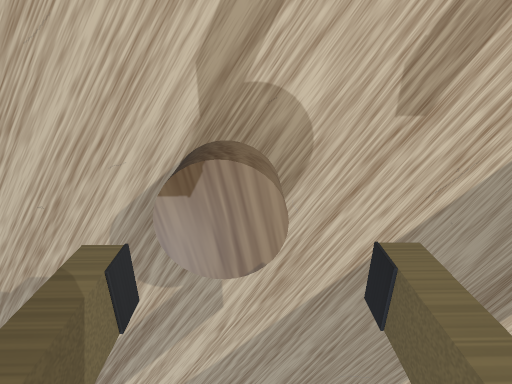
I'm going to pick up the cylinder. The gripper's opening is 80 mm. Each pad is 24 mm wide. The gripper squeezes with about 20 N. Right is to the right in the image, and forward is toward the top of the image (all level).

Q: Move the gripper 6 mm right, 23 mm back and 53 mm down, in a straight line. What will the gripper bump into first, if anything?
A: The cylinder

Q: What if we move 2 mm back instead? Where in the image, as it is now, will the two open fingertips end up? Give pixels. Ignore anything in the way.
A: [135, 277] and [367, 274]

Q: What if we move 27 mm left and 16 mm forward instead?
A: [42, 233] and [293, 231]

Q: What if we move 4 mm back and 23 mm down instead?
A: [156, 244] and [346, 243]

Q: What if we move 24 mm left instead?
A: [64, 273] and [300, 271]

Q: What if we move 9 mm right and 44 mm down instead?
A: [188, 214] and [353, 213]

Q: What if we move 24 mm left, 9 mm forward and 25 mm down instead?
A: [94, 215] and [290, 213]

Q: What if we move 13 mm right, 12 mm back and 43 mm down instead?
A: [197, 237] and [359, 235]
